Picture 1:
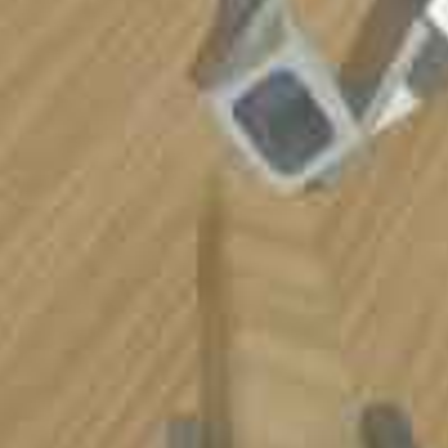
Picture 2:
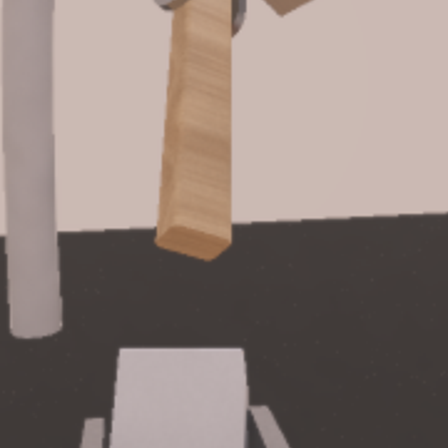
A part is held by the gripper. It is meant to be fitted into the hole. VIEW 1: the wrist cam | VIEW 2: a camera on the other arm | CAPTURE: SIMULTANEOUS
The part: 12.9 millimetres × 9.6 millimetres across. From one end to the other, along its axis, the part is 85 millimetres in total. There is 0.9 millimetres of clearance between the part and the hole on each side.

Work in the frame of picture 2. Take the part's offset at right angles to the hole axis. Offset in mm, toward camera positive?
-8.1 mm

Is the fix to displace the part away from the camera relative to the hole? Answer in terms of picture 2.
No
